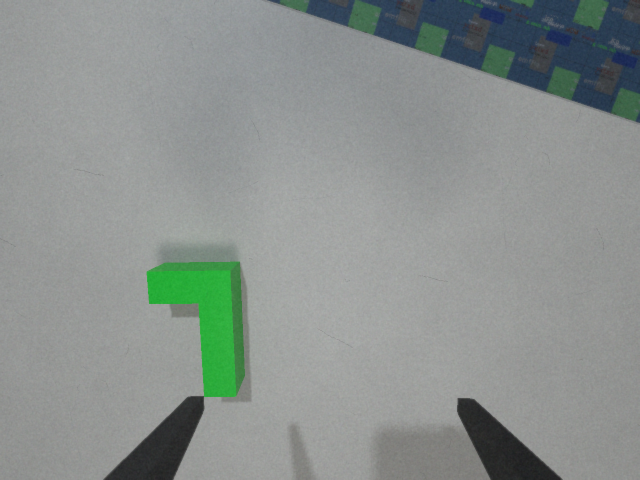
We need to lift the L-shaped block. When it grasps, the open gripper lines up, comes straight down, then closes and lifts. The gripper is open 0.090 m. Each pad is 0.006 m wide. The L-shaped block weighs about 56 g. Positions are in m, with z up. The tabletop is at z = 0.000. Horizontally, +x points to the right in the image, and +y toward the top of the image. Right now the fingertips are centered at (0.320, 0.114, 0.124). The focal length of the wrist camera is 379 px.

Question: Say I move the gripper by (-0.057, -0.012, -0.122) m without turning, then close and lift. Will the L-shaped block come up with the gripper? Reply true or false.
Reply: true
